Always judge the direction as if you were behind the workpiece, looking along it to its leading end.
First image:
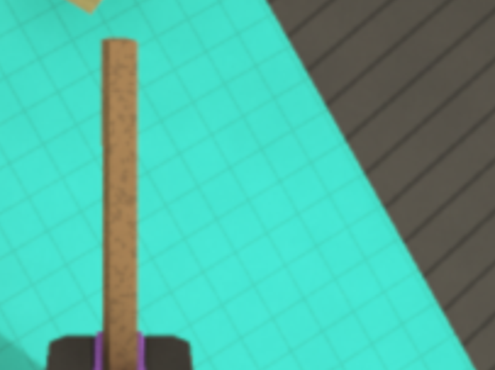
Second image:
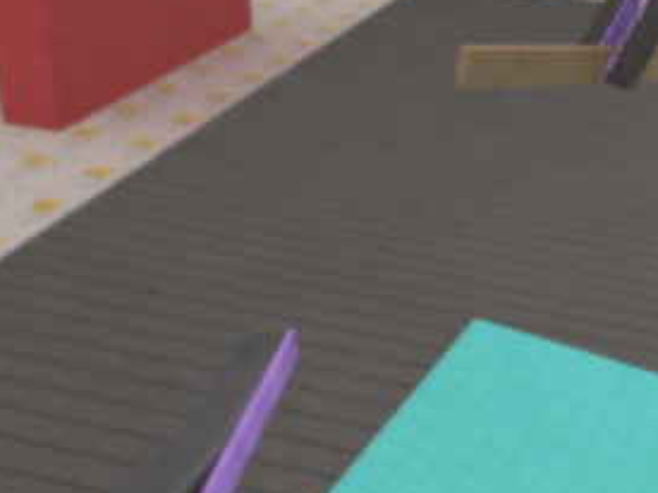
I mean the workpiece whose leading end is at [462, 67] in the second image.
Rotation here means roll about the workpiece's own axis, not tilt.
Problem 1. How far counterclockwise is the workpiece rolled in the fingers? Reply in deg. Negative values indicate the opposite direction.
-8
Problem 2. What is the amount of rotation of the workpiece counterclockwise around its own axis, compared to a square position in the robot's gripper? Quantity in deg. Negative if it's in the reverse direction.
-8
